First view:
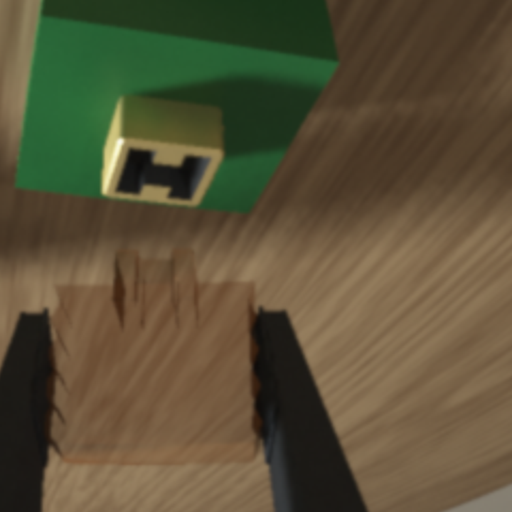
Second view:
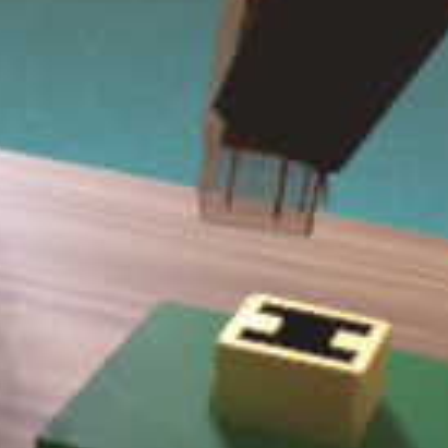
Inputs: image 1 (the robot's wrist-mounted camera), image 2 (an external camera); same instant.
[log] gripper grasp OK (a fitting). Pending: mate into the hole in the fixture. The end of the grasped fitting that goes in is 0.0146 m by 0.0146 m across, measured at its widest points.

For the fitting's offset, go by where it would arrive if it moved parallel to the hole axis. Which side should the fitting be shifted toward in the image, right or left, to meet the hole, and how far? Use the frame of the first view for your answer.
Right, 1.0 mm

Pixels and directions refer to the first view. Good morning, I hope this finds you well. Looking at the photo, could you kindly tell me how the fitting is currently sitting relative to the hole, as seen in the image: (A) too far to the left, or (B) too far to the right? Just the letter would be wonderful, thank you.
A

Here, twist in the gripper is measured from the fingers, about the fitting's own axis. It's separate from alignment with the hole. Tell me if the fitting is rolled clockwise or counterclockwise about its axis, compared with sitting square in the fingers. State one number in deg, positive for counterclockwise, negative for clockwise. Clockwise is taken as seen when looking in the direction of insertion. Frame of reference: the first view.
+6

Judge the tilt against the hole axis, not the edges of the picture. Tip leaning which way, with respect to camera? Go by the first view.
Away from the camera.

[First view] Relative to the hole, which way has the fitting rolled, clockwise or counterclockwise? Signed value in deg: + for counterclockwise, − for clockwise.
+18

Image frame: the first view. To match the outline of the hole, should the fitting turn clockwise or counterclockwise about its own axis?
Clockwise

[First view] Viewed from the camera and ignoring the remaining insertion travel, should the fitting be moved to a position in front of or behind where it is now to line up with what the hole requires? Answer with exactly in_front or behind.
in_front

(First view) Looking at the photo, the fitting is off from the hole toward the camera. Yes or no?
No

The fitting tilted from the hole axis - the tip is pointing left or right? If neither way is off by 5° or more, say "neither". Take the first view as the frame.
neither
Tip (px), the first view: (158,267)
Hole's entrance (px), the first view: (161,175)
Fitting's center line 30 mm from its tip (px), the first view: (154,414)
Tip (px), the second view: (251,214)
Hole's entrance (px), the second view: (306,331)
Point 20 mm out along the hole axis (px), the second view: (326,190)
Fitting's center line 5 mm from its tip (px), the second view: (257,178)
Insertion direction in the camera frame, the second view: [-0.11, 0.96, 0.26]
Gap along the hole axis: 15.1 mm
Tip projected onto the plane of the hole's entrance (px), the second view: (237,320)
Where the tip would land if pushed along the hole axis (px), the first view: (157,201)

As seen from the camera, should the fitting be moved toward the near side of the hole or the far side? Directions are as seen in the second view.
near

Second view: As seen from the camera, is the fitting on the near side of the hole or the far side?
far

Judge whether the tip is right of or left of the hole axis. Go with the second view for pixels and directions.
Left

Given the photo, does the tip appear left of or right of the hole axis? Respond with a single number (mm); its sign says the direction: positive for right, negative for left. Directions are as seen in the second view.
-9.3
